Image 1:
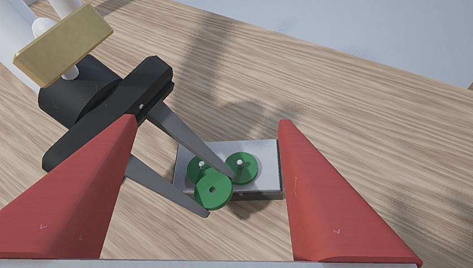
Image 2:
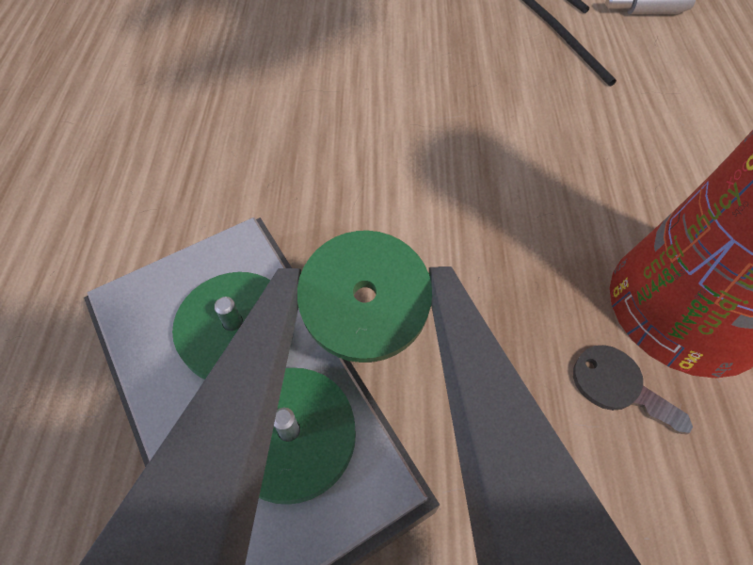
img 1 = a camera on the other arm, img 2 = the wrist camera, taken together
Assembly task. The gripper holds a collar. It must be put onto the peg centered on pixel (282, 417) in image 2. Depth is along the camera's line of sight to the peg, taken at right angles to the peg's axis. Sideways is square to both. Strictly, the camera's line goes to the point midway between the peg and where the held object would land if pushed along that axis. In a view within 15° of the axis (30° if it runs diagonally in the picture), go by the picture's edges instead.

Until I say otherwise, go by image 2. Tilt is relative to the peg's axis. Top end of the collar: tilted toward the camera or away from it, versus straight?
Toward

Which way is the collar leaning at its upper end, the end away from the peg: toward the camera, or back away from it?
Toward the camera

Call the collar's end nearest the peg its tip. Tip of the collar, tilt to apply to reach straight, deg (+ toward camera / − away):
11°

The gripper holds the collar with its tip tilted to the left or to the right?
The tip is tilted to the right.

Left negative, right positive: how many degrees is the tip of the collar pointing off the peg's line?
2°

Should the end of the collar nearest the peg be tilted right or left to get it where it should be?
left

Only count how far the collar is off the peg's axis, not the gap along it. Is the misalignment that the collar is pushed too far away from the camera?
Yes

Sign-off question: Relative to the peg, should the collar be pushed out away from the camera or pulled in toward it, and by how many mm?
In toward the camera, 28.1 mm

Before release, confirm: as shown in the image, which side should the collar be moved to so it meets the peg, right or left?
Left

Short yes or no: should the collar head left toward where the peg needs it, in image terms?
Yes
